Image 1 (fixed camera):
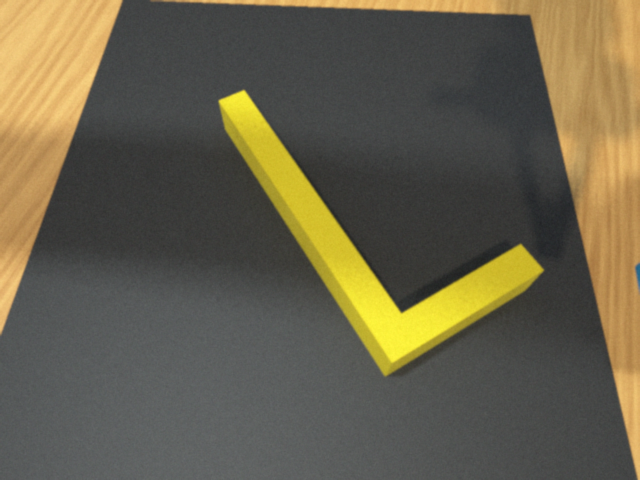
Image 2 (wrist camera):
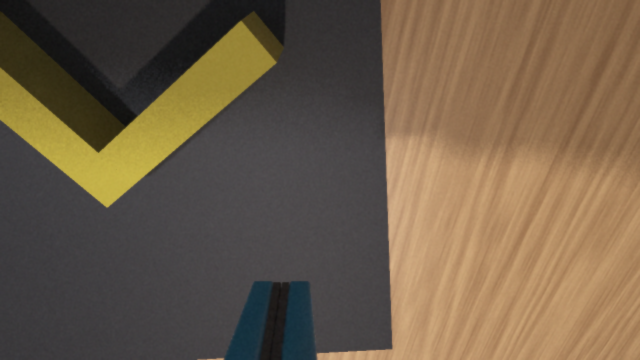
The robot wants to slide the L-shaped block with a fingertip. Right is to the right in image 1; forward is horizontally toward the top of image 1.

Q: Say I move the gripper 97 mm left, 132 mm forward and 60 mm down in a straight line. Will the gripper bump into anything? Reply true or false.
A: false
